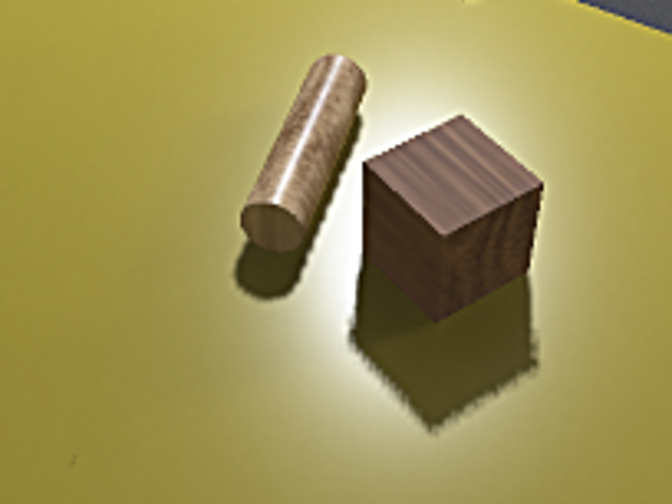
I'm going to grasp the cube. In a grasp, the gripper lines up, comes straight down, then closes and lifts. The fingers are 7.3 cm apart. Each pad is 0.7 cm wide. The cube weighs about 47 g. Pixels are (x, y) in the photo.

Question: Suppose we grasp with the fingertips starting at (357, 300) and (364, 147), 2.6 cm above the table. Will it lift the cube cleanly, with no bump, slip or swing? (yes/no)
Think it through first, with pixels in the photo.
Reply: Way in: clear.
The fingers overlap it by 1.7 cm from their tips.
They only catch its edge, so the first finger pushes it aside.
Answer: no
